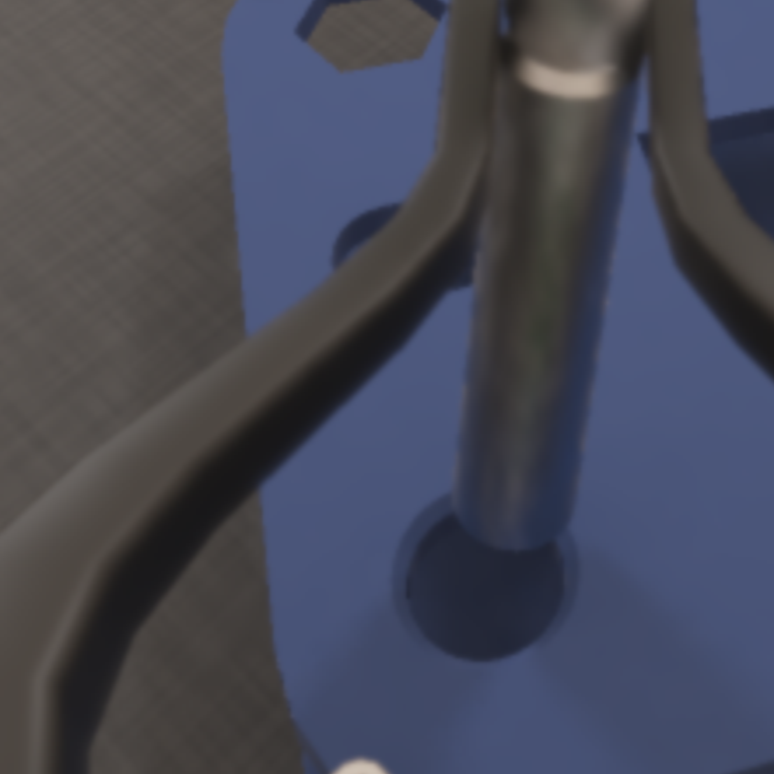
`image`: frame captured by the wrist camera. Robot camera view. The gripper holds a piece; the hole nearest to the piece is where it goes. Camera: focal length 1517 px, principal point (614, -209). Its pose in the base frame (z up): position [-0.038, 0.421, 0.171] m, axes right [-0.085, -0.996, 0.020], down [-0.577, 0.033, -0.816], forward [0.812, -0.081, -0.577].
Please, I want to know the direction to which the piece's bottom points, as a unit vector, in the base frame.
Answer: [-0.16, 0.11, -0.98]
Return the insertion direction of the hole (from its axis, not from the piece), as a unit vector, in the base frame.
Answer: [0.00, 0.00, -1.00]
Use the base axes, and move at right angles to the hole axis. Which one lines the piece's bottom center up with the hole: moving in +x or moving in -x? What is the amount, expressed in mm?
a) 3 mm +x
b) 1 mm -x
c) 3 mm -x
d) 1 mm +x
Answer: c
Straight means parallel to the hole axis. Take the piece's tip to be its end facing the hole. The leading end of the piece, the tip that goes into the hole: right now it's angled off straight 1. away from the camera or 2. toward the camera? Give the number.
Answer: 2
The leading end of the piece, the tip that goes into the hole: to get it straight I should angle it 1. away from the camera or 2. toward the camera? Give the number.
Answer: 1
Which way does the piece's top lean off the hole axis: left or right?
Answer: right
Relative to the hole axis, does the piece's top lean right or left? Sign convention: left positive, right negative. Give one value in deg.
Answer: -7
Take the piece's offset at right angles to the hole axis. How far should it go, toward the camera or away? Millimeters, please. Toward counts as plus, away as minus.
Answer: +3 mm
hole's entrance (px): (485, 571)
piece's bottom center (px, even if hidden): (512, 504)
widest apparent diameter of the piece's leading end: 99 px
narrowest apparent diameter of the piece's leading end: 84 px
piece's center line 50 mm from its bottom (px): (572, 49)
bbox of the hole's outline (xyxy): [405, 496, 565, 653]
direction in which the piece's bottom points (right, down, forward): [-0.12, 0.90, 0.42]
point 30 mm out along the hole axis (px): (475, 376)
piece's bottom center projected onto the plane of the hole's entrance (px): (513, 537)
